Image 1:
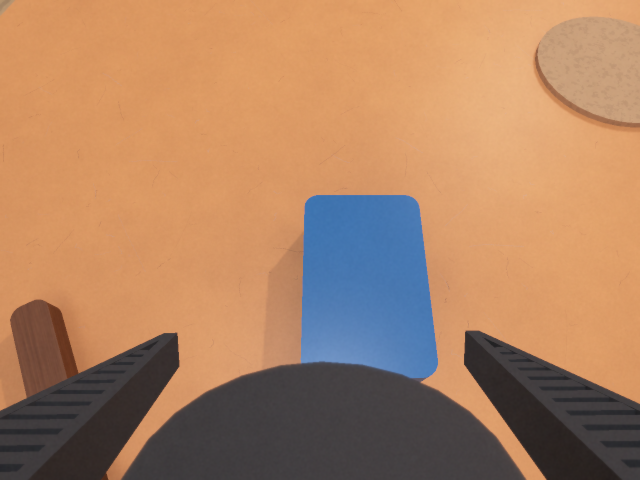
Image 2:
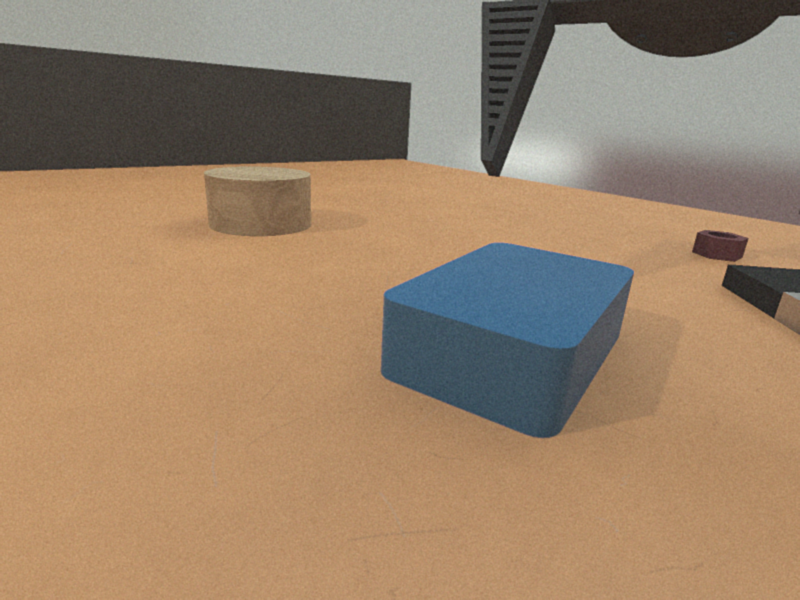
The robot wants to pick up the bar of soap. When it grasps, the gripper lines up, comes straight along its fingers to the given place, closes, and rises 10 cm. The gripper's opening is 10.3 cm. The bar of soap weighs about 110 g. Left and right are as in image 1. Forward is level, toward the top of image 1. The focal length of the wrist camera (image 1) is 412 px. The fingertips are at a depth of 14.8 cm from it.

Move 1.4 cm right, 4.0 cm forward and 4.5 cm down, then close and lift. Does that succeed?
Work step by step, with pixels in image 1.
Open fingertips: (245, 286) and (451, 285)
Their height above the table: 1.3 cm
Way in: clear.
The fingers overlap it by 2.1 cm from their tips.
Width at the pads: 5.8 cm
Once gripped, the pads press on it head-on.
Weight: about 110 g
Center of mass: (362, 286)
The pads can hold that.
Answer: Yes.
